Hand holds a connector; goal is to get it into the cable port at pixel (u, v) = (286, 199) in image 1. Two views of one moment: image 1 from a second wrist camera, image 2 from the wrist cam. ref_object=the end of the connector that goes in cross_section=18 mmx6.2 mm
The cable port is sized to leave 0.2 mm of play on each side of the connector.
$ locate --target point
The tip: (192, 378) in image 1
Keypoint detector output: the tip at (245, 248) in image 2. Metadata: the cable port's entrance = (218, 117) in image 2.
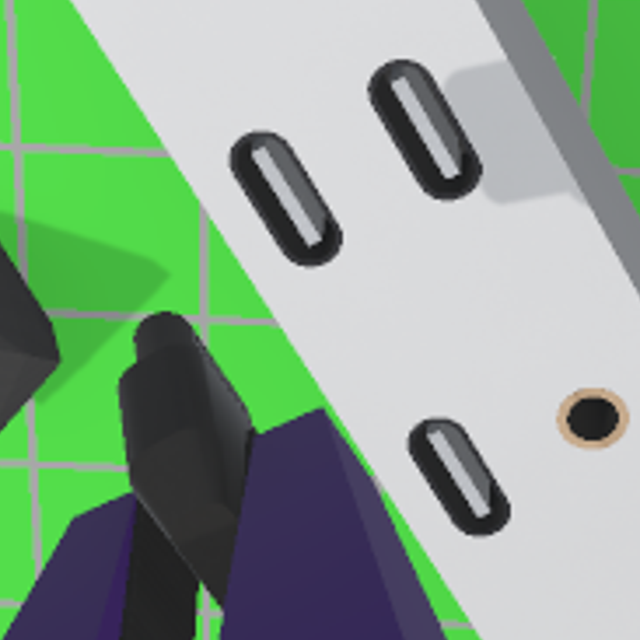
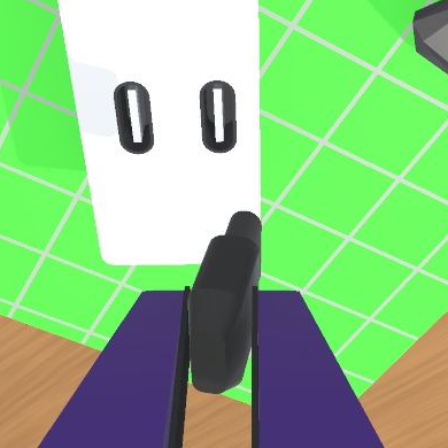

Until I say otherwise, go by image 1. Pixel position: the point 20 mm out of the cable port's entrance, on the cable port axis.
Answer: (274, 273)

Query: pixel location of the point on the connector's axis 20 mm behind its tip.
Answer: (213, 482)

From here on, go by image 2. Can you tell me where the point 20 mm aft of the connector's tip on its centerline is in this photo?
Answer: (224, 312)

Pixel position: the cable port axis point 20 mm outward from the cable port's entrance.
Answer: (215, 169)

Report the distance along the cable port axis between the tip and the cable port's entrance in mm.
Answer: 43 mm

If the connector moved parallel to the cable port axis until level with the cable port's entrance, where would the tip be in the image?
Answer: (246, 127)

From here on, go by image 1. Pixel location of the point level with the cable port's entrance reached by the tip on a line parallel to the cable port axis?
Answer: (230, 205)

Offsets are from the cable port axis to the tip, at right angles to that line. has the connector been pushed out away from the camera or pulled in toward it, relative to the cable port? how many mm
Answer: pushed out away from the camera, 2 mm

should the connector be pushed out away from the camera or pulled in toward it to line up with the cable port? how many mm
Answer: pulled in toward the camera, 2 mm

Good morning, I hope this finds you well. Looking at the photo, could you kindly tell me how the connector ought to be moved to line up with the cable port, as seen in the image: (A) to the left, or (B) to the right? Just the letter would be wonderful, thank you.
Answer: B

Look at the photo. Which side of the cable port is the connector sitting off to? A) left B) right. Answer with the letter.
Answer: A

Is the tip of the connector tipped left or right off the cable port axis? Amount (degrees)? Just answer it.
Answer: 12 degrees left

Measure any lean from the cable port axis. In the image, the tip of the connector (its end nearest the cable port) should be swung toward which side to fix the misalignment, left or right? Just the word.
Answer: right

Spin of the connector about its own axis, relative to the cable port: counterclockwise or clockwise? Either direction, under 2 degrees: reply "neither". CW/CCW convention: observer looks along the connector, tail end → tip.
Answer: neither

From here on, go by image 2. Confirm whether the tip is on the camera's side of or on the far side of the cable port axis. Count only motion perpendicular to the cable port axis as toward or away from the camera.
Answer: far side

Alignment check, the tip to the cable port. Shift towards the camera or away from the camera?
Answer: towards
